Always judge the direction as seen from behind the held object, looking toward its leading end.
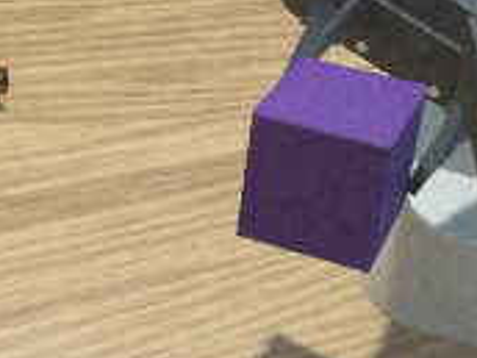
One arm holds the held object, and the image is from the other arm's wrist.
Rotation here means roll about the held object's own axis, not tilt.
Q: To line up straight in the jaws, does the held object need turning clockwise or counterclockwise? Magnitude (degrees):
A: 20 deg counterclockwise
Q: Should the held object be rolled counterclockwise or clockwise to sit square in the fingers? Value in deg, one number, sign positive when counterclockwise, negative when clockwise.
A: +20
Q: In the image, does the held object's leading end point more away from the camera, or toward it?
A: toward
